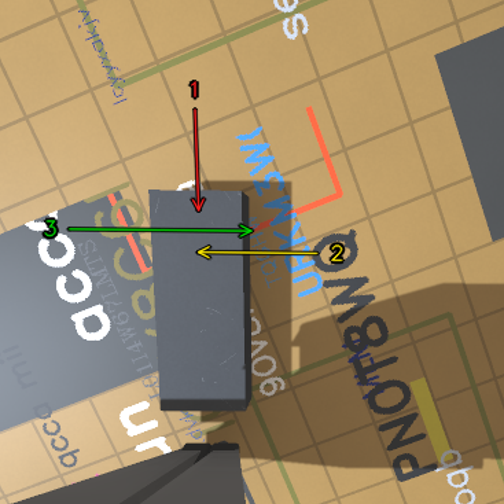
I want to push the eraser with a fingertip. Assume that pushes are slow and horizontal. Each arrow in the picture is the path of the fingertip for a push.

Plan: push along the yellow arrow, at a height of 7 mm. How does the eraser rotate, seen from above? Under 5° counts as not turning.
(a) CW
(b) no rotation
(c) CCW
c
